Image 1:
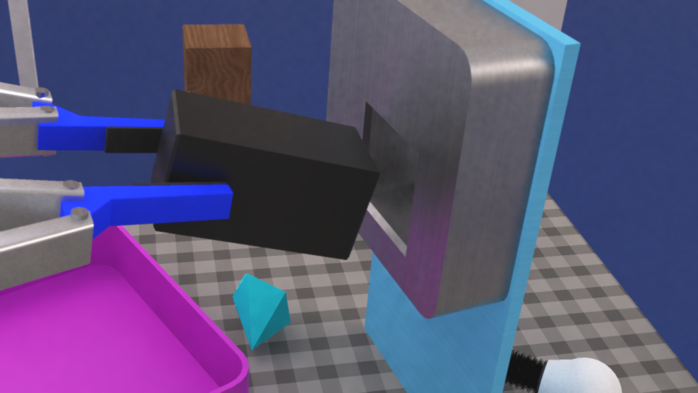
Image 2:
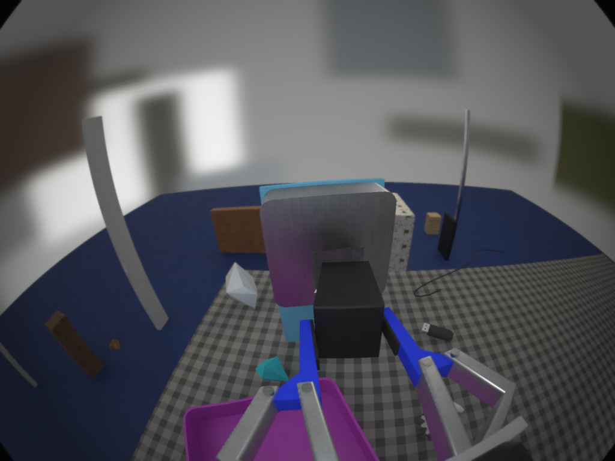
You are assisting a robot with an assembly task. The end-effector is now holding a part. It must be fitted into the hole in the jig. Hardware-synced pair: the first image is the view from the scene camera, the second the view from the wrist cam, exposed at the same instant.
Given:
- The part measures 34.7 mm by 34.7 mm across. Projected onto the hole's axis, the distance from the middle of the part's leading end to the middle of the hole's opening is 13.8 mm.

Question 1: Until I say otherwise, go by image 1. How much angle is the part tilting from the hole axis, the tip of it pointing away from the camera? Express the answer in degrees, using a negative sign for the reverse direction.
-1
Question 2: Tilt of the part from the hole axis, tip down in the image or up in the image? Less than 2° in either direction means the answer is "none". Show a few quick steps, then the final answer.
Tip at (353, 192)
50 mm back along its center line: (213, 166)
If it were straight, that would be at (214, 215)
The difference has a component of 48.6 px up in the image
At about 3.04 px/mm, that's 48.6 / 3.04 = 16.0 mm
Its back end leans asin(16.0 / 50) = 19° that way, so its tip points down in the image
Final answer: down
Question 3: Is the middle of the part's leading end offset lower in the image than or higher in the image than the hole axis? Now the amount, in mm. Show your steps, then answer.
Tip at (353, 192), hole at (385, 177)
Gap along the axis ≈ 13.8 mm
Pushed straight in, it lands at (388, 186)
Its miss has a component of 9.2 px down in the image
Scale that way ≈ 2.8 px/mm
Offset = 9.2 / 2.8 = 3.3 mm
Final answer: lower, 3.3 mm
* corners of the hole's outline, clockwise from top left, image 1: (367, 108), (415, 156), (403, 249), (359, 195)
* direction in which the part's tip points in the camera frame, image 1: [0.92, 0.17, 0.34]
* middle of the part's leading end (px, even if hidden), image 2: (345, 282)
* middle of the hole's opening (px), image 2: (338, 270)
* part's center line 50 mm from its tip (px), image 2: (347, 317)
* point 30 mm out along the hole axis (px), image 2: (346, 294)
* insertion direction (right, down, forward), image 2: [-0.09, -0.45, 0.89]
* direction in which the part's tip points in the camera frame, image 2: [0.13, -0.22, 0.97]
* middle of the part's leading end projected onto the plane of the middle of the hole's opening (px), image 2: (342, 272)
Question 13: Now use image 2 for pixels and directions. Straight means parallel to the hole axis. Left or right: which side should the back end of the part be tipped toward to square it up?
Right
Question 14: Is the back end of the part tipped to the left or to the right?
left
